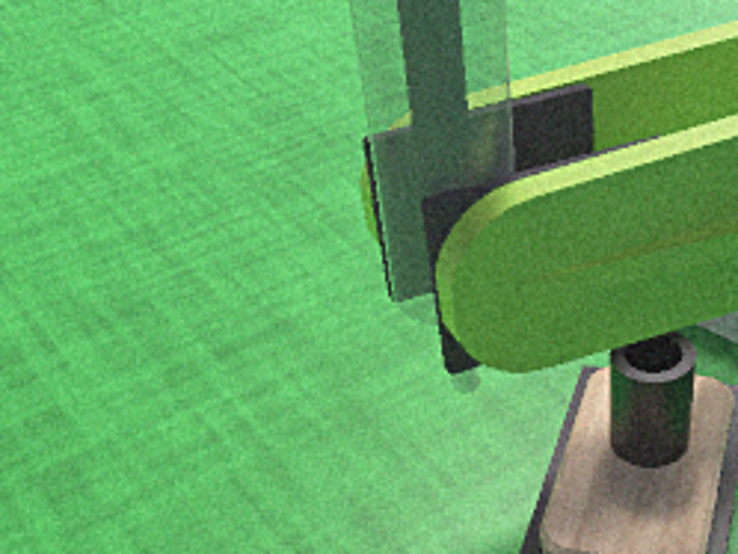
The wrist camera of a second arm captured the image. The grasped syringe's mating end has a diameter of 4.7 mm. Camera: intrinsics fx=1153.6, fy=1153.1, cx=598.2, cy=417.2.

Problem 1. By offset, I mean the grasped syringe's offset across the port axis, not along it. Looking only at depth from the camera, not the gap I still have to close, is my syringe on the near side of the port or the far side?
It's on the near side.

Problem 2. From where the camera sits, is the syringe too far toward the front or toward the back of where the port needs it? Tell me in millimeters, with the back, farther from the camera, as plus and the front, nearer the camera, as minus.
-6 mm

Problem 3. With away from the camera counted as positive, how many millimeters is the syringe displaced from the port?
-6 mm

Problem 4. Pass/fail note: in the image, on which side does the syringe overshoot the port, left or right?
Left

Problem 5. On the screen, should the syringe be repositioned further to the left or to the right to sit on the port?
It should be repositioned further to the right.
